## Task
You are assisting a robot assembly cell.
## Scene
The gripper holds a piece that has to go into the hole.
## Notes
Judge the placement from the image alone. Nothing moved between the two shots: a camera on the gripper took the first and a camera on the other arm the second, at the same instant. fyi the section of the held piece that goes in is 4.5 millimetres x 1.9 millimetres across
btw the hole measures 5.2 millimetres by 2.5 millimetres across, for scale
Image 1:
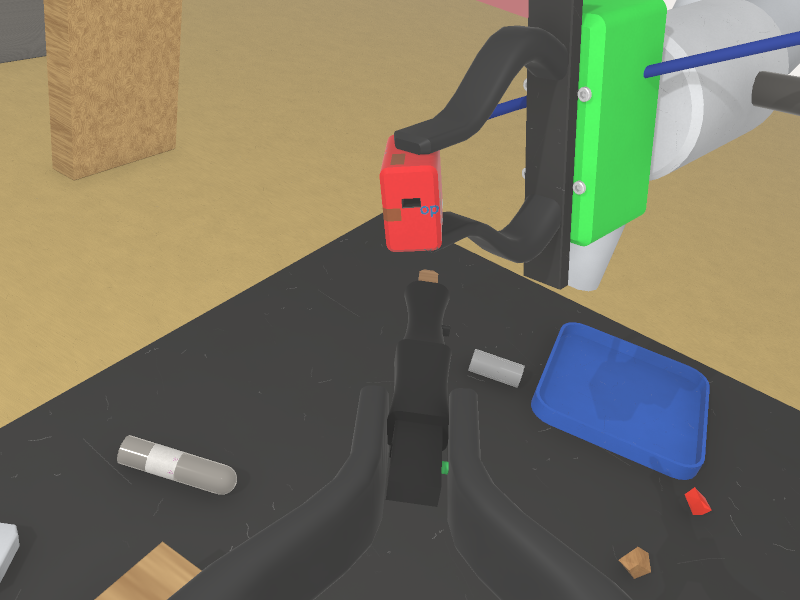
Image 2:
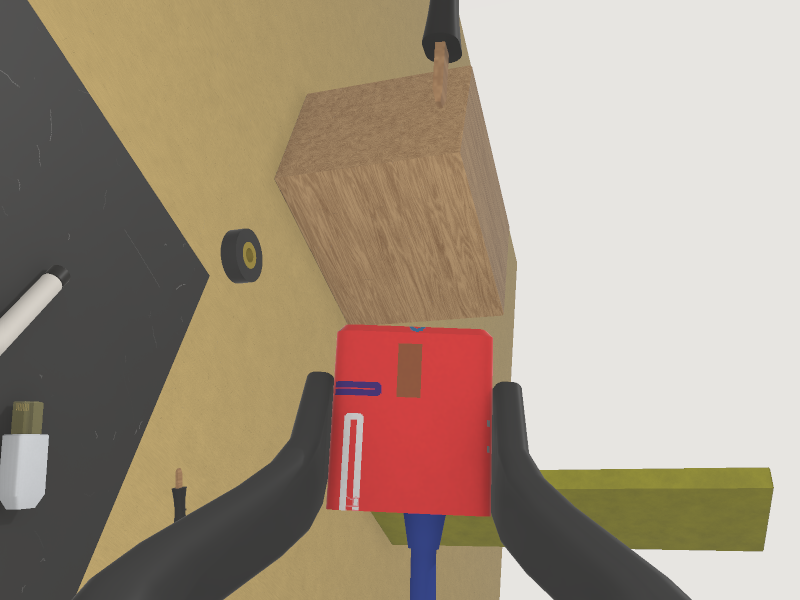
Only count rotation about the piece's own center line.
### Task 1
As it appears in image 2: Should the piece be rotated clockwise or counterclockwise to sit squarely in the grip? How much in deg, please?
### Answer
7° clockwise
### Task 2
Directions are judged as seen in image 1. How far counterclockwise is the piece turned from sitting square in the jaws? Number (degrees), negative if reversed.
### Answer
-7
